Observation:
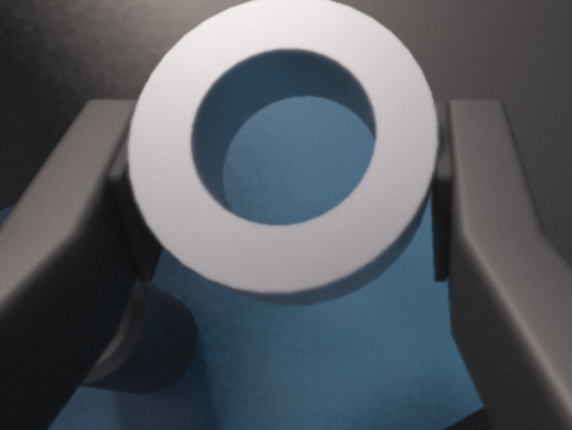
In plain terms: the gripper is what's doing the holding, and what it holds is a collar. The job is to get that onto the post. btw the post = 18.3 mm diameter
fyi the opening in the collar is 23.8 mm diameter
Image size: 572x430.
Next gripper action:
Tilt the collar's back end 3° toward the top of the picture, pivoting on its leading end. Move the collar 33 mm to the left and 20 mm toward the bottom of the picture. Then push it straight on.
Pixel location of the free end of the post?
(80, 317)
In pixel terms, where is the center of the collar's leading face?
(301, 170)
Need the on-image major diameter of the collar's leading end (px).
264 px
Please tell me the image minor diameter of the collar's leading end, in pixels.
249 px
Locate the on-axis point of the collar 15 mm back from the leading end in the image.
(288, 141)
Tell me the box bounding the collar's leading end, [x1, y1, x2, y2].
[171, 51, 431, 305]
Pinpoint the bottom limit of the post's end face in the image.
(70, 371)
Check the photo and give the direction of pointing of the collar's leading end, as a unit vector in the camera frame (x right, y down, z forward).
[0.00, 0.39, 0.92]
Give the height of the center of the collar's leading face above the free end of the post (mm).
9 mm
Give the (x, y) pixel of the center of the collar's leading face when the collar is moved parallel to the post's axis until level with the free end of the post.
(307, 186)
